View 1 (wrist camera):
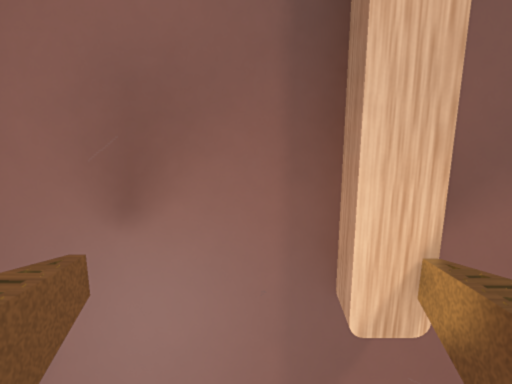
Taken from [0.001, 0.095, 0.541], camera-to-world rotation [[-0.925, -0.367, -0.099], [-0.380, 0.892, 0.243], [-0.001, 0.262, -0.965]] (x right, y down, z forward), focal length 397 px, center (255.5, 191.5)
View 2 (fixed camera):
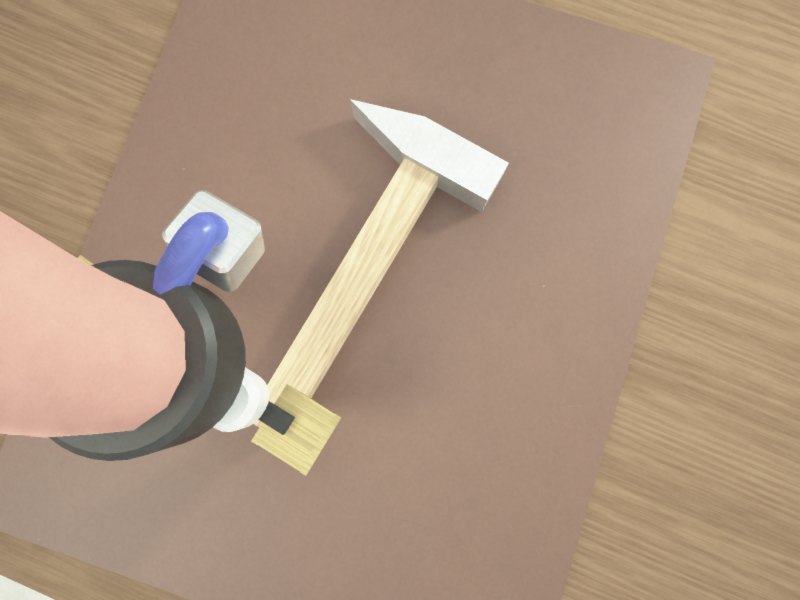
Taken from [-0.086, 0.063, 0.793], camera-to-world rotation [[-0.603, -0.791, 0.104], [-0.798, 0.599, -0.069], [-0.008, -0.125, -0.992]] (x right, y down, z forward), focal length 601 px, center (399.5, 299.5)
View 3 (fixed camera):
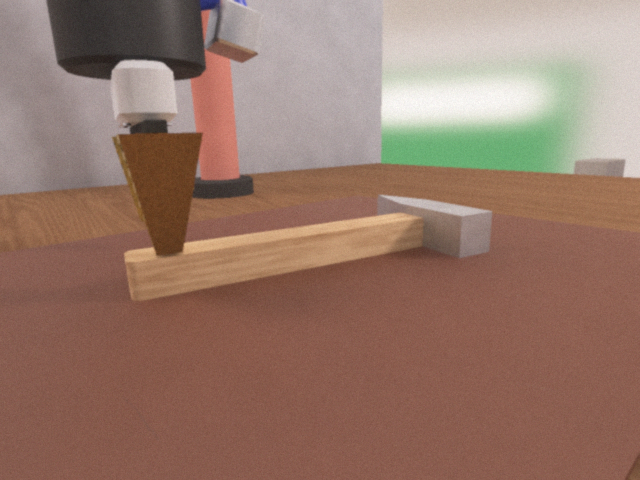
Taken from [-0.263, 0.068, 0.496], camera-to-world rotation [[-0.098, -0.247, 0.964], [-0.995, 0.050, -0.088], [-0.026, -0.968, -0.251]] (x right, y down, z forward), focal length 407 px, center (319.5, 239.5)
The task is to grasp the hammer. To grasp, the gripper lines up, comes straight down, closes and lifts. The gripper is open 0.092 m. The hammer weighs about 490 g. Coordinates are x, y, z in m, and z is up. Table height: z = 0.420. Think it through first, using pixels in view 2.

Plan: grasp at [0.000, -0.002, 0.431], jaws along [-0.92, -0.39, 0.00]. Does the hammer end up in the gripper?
Open fingertips: [340, 164] and [469, 236]
Their height above the table: 0.011 m
Way in: clear.
The fingers overlap it by 0.009 m from their tips.
Width at the pads: 0.023 m
Once gripped, the pads press on it head-on.
Weight: about 490 g
Center of mass: [427, 170], 0.023 m horizontally from the middle of where it's gripped
The pads can hold that.
Answer: Yes
